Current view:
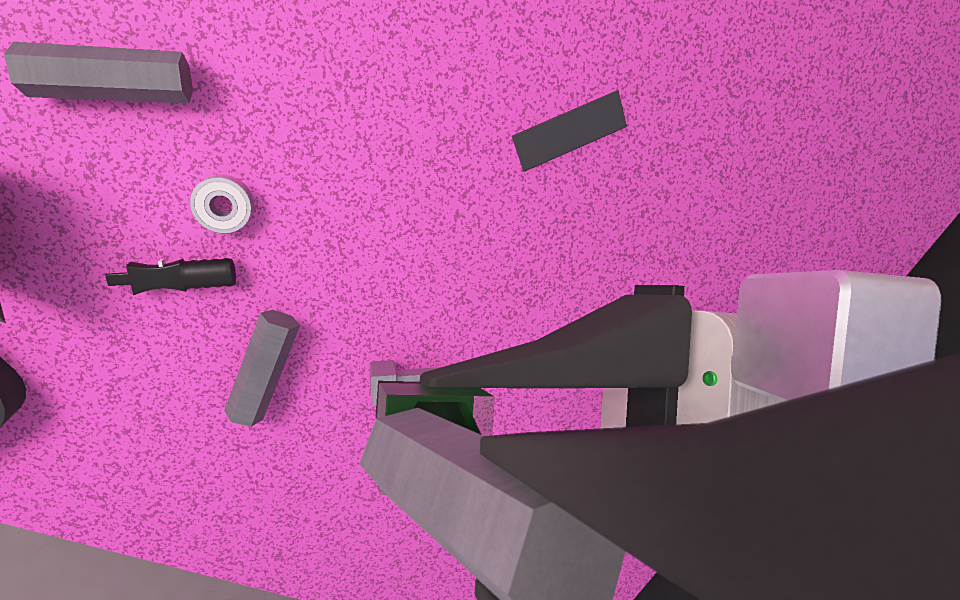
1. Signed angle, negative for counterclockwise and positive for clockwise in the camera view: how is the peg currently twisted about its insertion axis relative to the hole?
-12°
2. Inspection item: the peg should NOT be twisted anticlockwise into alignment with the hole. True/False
True
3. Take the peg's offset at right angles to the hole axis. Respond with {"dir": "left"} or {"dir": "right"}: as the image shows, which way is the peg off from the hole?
{"dir": "left"}
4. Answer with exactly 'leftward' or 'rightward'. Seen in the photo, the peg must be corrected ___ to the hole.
rightward
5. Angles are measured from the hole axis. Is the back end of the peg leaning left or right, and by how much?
Right, 14°
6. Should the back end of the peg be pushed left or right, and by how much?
Left, 14°
